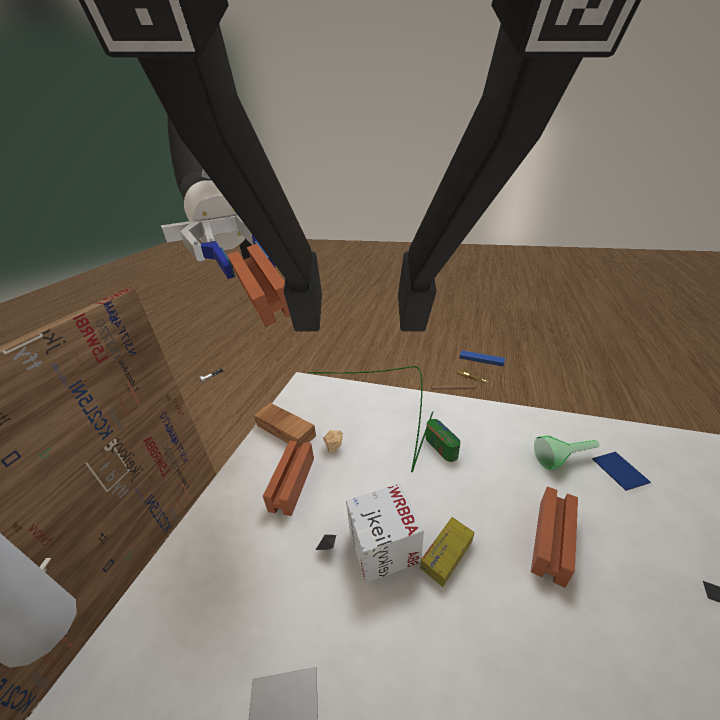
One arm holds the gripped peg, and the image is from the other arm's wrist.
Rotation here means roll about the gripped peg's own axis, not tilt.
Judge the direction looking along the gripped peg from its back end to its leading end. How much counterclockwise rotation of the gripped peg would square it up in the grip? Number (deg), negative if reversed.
+11

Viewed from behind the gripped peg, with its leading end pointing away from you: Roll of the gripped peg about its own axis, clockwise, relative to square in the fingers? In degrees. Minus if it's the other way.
+11

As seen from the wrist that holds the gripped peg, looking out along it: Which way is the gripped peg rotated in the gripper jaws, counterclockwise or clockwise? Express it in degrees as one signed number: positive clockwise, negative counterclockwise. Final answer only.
+11

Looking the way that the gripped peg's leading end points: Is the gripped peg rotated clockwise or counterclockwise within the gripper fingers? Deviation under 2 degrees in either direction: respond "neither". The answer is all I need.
Clockwise
